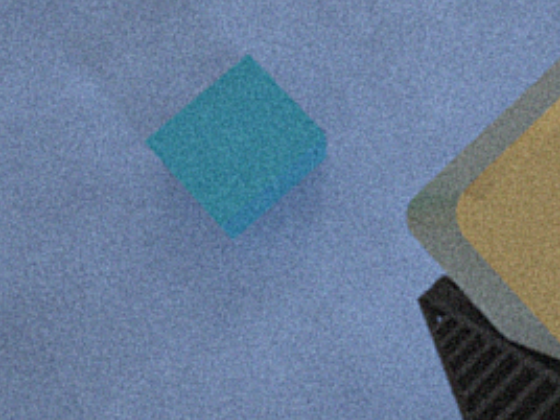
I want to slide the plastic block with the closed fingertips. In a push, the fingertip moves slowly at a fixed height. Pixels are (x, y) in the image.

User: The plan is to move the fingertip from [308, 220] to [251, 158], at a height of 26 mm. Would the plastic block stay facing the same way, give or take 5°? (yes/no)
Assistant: yes
